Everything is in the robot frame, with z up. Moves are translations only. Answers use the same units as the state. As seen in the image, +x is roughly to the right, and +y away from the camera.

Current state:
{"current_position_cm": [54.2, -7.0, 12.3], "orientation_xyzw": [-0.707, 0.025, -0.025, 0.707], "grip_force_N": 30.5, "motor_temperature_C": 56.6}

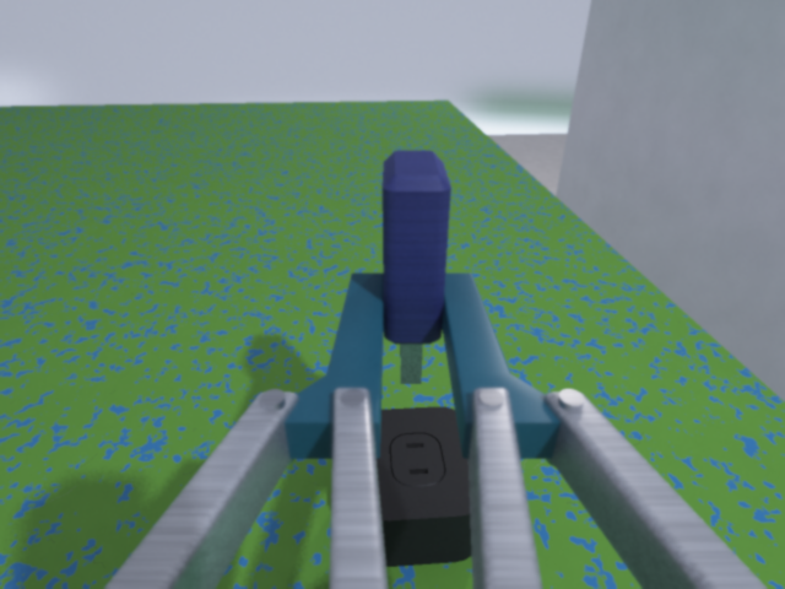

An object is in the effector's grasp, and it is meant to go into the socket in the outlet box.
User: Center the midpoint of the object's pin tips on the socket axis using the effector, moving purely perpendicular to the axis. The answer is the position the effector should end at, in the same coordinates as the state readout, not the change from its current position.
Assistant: [54.7, -6.0, 12.3]
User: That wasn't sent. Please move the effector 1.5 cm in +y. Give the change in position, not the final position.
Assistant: [0.0, 1.5, 0.0]
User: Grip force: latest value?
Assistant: 30.5 N
